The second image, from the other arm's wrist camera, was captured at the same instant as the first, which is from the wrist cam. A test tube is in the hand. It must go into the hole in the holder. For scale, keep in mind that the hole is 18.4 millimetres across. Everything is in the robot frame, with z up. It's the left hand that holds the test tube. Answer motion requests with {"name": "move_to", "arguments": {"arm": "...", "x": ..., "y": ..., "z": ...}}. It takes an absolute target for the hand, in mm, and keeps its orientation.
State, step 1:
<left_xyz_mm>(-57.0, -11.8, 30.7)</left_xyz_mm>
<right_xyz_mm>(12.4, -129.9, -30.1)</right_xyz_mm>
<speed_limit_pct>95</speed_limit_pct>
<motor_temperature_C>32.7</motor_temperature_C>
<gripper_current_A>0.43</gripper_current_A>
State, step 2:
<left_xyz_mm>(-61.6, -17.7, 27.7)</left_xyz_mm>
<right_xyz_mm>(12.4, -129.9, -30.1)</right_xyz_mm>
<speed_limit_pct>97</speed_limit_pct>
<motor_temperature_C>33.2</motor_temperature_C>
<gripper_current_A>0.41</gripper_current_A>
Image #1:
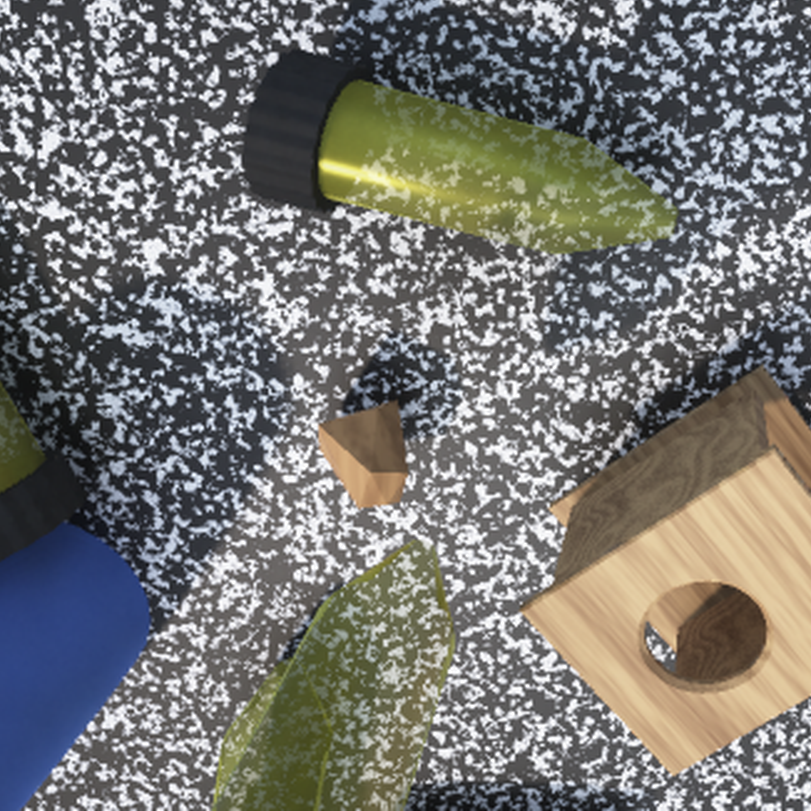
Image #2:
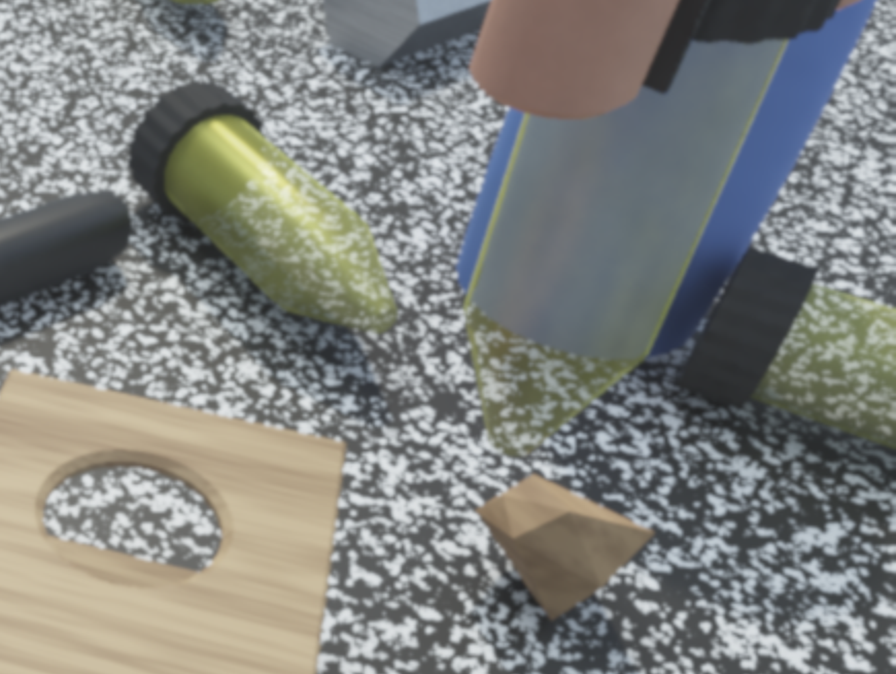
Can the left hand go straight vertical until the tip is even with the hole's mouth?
{"name": "move_to", "arguments": {"arm": "left", "x": -61.6, "y": -17.7, "z": 26.5}}
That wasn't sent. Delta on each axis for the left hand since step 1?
(-4.6, -5.9, -3.0)
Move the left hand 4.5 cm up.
{"name": "move_to", "arguments": {"arm": "left", "x": -61.6, "y": -17.7, "z": 72.7}}
